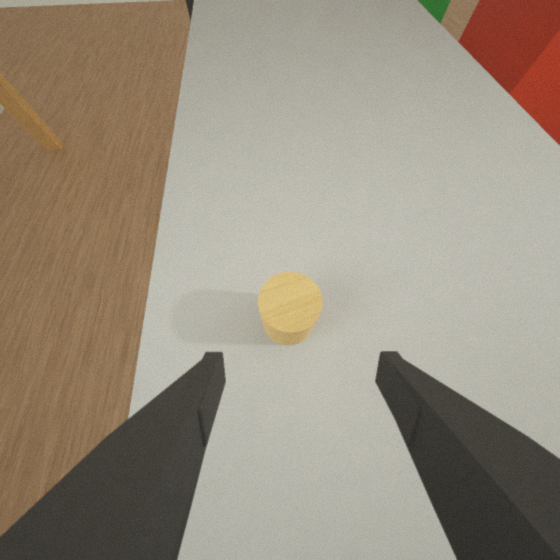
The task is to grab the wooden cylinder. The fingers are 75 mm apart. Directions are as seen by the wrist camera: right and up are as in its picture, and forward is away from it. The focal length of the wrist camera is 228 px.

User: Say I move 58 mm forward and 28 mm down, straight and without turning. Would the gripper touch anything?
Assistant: No

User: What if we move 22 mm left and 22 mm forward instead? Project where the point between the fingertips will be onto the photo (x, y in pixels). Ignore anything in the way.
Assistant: (261, 352)

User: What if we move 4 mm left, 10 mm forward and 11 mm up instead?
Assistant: (292, 340)

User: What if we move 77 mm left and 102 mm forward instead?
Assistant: (209, 325)

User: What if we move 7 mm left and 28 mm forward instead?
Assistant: (285, 349)
